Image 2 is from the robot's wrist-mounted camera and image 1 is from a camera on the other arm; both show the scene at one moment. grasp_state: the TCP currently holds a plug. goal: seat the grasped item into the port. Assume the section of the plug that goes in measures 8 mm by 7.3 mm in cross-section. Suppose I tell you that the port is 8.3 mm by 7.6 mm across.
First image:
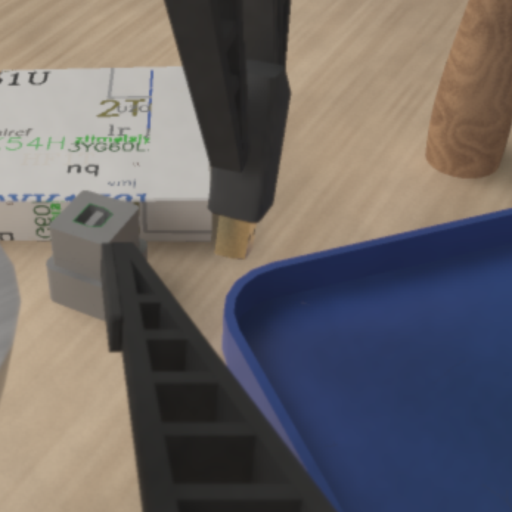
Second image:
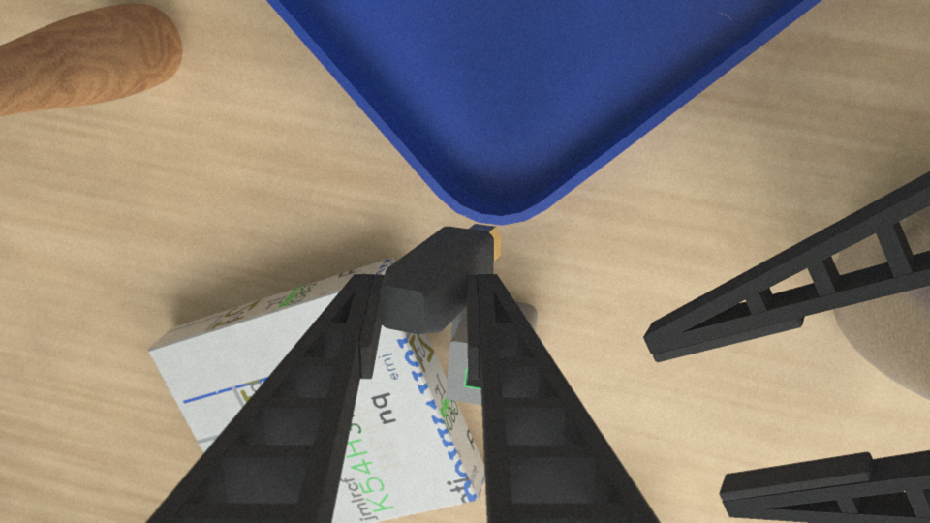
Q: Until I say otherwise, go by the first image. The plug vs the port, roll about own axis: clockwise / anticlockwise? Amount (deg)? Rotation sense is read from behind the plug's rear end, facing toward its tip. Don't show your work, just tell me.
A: 4° anticlockwise
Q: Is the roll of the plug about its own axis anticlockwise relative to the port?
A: yes
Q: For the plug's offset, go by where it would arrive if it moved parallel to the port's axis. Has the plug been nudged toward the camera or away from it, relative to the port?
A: Toward it
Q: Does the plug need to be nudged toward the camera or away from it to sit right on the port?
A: Away from it
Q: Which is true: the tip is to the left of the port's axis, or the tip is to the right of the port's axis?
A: right
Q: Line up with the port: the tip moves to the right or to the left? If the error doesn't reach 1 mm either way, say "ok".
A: left
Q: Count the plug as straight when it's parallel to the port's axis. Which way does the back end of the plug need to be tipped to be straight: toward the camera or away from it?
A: The back end needs to be tipped toward the camera.
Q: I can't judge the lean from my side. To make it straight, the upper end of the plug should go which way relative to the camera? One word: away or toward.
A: toward
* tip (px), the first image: (234, 251)
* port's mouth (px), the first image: (94, 216)
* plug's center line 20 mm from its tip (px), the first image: (244, 177)
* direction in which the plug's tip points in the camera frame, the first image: [-0.03, 0.88, 0.48]
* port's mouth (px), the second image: (482, 375)
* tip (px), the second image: (485, 238)
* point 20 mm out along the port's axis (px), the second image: (468, 416)
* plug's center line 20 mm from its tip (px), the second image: (454, 265)
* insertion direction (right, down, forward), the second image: [0.19, -0.36, 0.91]
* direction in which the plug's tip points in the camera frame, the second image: [0.38, -0.32, 0.87]
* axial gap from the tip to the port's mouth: 0.9 mm
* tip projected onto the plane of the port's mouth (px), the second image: (486, 237)
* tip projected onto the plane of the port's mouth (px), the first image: (234, 254)
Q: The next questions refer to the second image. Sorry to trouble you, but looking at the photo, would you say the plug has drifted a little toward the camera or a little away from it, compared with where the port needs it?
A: toward
